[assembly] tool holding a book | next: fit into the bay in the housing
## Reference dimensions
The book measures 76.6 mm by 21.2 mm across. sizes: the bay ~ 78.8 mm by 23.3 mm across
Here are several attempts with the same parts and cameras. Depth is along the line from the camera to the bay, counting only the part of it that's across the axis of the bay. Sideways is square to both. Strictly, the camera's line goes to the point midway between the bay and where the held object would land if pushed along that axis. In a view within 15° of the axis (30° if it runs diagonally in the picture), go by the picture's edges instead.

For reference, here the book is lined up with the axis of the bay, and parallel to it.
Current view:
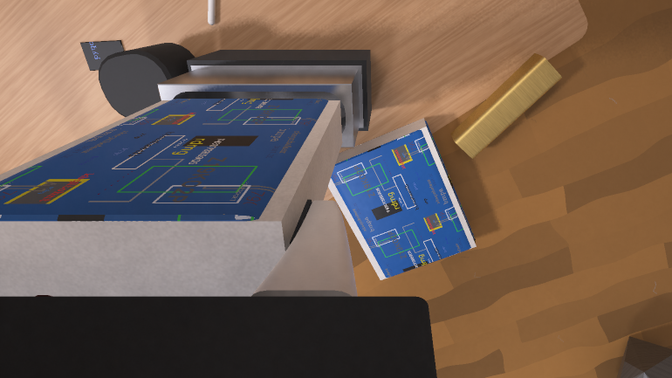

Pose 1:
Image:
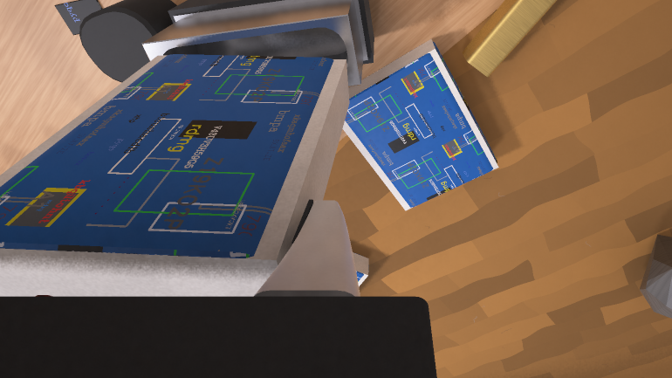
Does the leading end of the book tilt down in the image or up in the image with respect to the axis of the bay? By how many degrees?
Up, 3°
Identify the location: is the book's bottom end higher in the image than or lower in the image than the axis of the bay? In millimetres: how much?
Lower, 3.2 mm
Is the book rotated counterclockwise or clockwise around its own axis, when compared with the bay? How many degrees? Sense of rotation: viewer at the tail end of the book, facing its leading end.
Clockwise, 7°
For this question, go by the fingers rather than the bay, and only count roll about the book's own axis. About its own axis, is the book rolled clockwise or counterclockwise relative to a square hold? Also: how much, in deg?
0°
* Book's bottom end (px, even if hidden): (255, 79)
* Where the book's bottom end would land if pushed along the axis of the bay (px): (260, 72)

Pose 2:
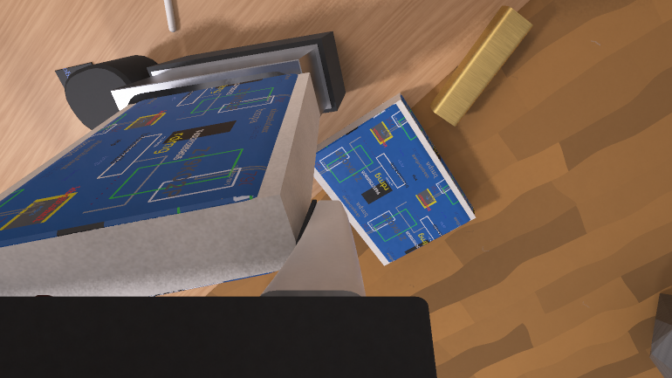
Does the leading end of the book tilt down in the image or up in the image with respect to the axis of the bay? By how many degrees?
Up, 4°
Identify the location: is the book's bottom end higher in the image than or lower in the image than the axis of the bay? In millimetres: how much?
Higher, 1.4 mm
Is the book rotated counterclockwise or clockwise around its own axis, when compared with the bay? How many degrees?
0°
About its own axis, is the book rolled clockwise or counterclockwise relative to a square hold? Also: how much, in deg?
Counterclockwise, 8°
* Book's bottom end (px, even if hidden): (226, 110)
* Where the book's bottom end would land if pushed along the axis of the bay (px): (233, 105)

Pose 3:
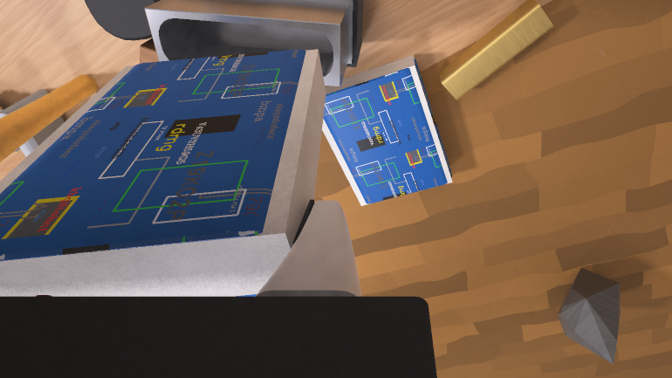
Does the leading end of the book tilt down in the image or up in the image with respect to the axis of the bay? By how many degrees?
Up, 3°
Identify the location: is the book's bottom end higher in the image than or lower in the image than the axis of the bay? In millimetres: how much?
Lower, 3.6 mm
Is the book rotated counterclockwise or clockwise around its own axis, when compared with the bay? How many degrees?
Counterclockwise, 8°
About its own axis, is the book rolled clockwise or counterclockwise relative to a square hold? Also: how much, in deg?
Counterclockwise, 4°
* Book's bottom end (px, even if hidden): (228, 80)
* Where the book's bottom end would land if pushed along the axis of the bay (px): (249, 57)

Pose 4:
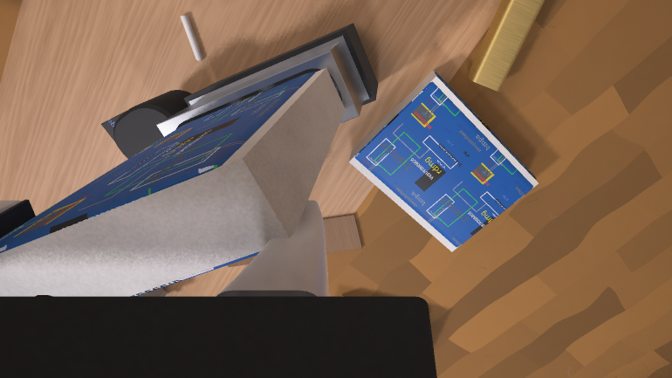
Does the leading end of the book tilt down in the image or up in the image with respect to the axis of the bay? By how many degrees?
0°
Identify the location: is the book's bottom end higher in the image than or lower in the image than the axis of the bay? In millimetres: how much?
Higher, 0.1 mm
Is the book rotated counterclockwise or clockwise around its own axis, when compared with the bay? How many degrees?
0°
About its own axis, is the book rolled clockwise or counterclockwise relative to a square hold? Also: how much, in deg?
Counterclockwise, 22°
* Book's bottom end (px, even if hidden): (256, 121)
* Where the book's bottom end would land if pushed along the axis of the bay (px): (257, 120)

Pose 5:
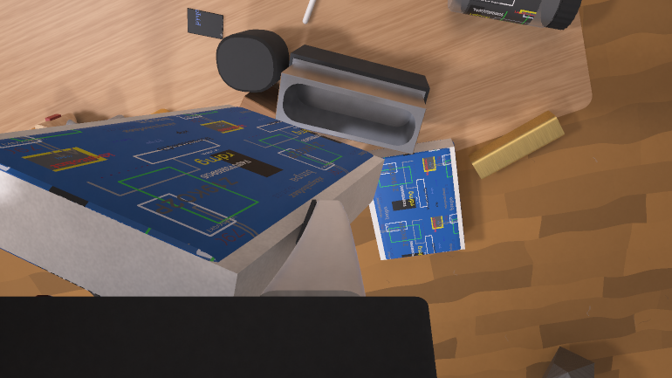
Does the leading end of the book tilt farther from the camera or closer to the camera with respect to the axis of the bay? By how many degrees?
Farther, 2°
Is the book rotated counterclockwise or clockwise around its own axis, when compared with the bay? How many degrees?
Clockwise, 1°
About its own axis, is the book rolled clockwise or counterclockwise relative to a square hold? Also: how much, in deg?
Clockwise, 16°
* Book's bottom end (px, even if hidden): (298, 151)
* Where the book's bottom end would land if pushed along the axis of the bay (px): (321, 110)

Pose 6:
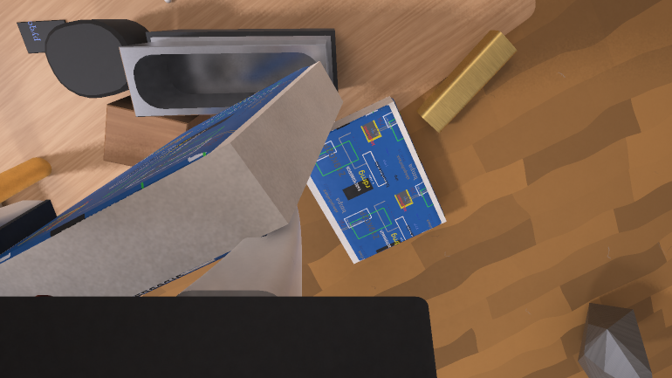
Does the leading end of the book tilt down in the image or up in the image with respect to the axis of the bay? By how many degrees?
Up, 3°
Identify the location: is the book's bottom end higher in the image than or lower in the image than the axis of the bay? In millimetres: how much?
Lower, 16.3 mm
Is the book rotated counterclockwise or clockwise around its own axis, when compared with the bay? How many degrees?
Counterclockwise, 27°
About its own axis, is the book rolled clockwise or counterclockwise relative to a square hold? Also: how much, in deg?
Counterclockwise, 27°
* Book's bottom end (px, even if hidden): (256, 122)
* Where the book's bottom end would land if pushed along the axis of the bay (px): (260, 116)

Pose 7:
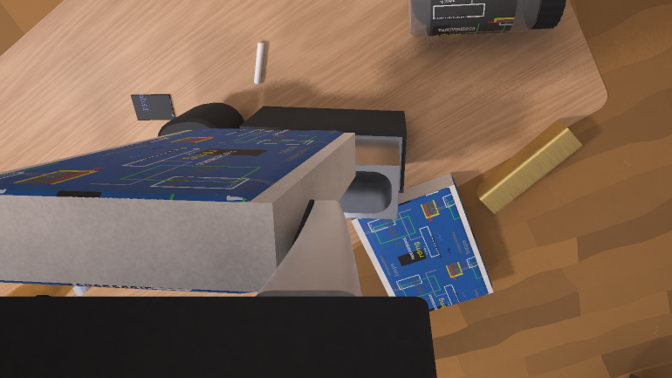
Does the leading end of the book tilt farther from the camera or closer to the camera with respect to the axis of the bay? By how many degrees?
Farther, 7°
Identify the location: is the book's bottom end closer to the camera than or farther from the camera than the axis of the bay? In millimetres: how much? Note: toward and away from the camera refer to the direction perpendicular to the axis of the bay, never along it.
Closer, 12.7 mm
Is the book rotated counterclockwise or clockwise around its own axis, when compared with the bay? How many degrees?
Counterclockwise, 2°
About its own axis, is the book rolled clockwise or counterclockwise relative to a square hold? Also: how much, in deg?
0°
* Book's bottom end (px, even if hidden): (270, 152)
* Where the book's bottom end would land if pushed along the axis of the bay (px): (276, 145)
